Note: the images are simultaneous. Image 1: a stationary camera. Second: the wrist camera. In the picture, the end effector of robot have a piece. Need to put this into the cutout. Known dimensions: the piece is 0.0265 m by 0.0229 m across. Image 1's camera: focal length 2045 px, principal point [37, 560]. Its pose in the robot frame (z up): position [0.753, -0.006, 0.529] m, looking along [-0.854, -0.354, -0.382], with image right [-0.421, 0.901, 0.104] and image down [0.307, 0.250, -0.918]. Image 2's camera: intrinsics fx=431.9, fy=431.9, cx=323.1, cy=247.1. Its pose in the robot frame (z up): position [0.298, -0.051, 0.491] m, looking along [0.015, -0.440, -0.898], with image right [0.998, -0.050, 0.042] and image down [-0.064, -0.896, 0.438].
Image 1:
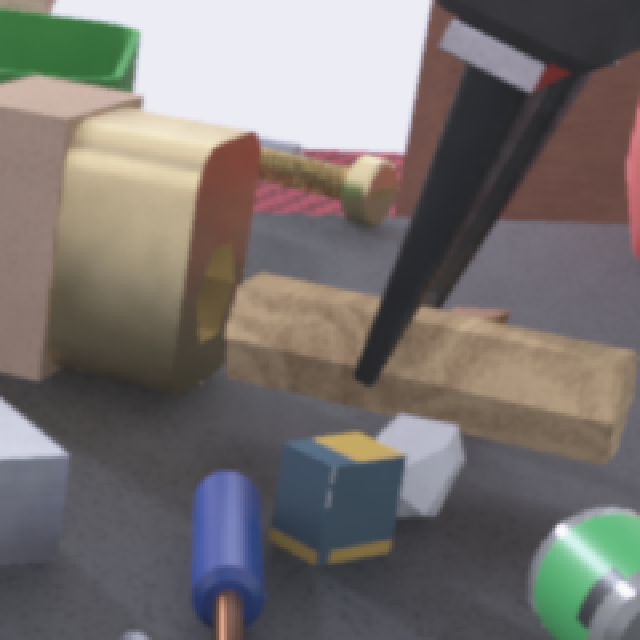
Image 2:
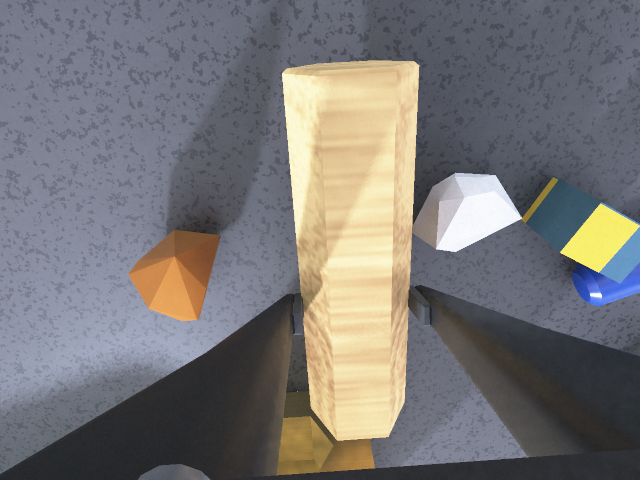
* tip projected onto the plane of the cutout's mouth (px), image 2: [358, 442]
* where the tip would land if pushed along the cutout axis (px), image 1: [185, 311]
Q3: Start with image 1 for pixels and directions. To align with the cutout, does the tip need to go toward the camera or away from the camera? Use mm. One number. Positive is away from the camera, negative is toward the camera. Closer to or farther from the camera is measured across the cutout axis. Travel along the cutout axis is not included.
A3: 20.0
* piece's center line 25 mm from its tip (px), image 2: [356, 335]
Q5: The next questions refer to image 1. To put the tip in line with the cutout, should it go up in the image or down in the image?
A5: up
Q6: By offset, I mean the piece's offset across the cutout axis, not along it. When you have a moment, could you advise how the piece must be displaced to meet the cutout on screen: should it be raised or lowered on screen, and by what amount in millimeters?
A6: Raised, 6.1 mm
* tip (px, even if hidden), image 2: [357, 406]
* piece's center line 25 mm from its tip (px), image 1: [343, 347]
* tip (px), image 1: [241, 324]
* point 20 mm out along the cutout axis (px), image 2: [282, 398]
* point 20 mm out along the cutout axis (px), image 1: [292, 309]
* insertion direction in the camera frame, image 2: [0.05, 0.90, 0.44]
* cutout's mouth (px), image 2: [288, 448]
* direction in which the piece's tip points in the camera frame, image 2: [0.05, 0.90, 0.44]
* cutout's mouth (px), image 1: [215, 292]
